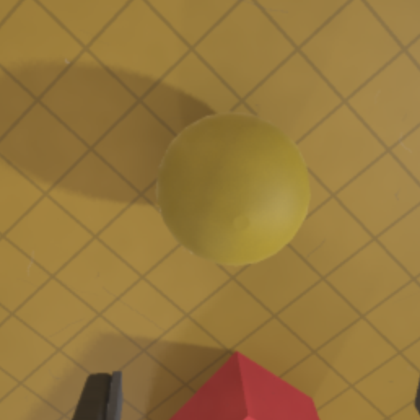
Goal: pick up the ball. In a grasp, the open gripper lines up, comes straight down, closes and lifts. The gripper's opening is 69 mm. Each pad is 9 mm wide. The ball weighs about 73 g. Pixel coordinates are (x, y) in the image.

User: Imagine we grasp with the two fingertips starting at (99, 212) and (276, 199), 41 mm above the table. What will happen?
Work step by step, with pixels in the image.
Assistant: Way in: a finger hits the ball at (286, 214).
Answer: A finger hits the ball on the way in.
